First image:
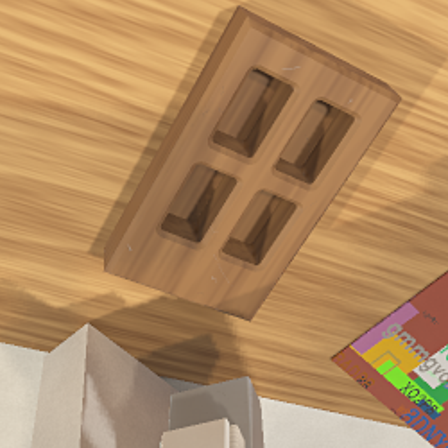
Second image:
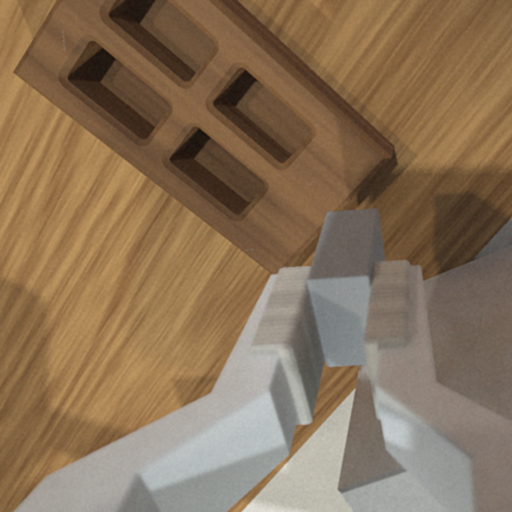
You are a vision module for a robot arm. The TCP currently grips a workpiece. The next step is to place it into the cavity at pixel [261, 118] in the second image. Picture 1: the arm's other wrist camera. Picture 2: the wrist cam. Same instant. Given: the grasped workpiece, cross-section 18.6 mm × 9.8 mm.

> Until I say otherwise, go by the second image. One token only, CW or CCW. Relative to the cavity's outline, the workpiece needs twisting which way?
CCW
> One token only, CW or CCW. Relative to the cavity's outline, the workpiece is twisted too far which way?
CW
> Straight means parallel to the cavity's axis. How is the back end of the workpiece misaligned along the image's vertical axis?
Tilted down
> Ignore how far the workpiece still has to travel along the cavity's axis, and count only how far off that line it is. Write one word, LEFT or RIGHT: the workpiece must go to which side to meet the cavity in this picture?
LEFT
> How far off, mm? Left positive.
-23 mm
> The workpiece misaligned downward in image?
Yes
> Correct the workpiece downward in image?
No
